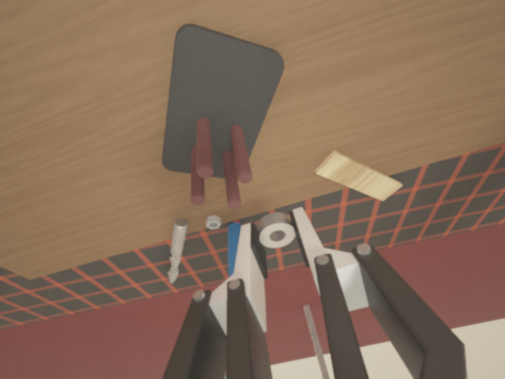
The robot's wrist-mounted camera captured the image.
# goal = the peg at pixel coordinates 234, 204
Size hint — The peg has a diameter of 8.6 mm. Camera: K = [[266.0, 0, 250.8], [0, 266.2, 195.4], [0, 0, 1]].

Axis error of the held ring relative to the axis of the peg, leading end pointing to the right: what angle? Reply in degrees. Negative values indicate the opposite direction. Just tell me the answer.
1

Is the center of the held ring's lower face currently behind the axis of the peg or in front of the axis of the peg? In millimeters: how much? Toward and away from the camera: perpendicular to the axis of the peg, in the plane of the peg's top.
in front, 0.9 mm

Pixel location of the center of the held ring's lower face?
[274, 224]

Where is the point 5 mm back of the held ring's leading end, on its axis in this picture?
[276, 231]

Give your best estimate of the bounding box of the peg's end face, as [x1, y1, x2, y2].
[227, 199, 241, 209]

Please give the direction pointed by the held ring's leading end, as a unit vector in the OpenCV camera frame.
[-0.11, -0.64, 0.76]

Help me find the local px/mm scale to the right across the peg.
1.6

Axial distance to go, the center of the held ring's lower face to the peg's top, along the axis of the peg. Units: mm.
21.7 mm

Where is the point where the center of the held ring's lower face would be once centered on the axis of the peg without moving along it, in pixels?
[238, 232]

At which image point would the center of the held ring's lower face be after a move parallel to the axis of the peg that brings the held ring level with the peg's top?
[267, 197]

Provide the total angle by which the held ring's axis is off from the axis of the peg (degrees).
7°
